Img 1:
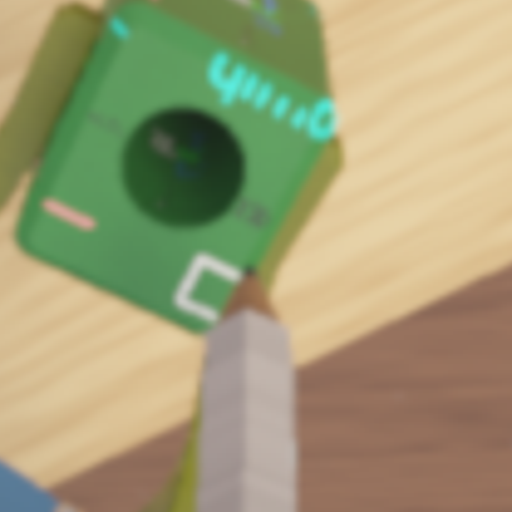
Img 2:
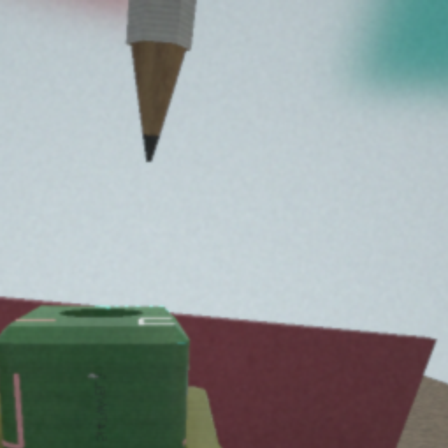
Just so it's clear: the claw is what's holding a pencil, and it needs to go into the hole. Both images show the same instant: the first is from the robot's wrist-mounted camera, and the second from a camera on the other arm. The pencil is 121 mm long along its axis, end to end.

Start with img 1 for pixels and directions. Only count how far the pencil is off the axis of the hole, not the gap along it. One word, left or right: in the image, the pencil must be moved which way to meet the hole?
left

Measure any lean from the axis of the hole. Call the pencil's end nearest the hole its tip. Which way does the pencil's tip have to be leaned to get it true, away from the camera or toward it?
Away

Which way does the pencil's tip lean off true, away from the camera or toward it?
Toward

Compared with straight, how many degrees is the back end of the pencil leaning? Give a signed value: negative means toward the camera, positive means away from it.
+10.3°

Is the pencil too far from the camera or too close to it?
Too far from the camera, by 2 mm.

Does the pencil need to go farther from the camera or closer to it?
Closer to the camera, by 2 mm.

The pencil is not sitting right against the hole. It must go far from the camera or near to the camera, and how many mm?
Near to the camera, by 2 mm.
